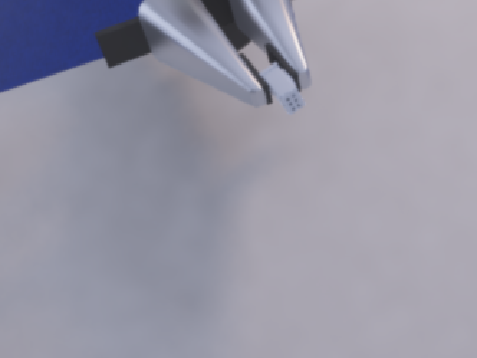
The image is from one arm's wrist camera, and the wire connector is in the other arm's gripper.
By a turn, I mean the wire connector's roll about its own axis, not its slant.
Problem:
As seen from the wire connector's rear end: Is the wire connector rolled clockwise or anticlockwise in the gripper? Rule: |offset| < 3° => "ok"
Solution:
Clockwise
